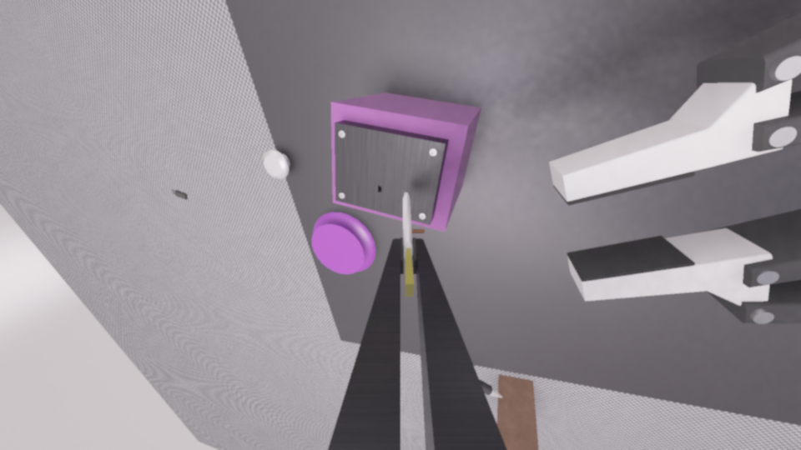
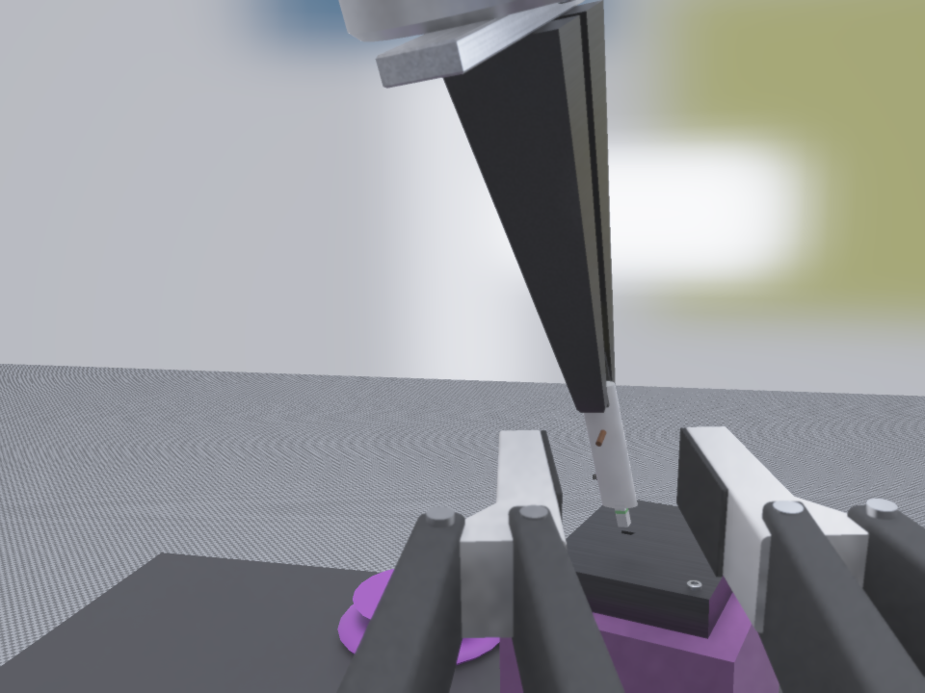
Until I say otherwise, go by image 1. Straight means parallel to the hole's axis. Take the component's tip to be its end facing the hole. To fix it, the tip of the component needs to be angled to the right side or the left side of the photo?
It needs to be angled to the right side.
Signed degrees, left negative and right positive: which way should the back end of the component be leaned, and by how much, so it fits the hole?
-18.5°
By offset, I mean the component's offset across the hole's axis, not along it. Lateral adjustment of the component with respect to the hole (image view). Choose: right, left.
Left
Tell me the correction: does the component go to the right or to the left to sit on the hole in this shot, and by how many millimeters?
To the left, 20.8 millimeters
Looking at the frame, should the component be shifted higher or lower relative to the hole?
Lower
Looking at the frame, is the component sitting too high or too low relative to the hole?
Too high
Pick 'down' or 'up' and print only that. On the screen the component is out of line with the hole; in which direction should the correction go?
down
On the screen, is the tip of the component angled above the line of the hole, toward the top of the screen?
Yes
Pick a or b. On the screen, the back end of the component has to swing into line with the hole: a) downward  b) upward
b
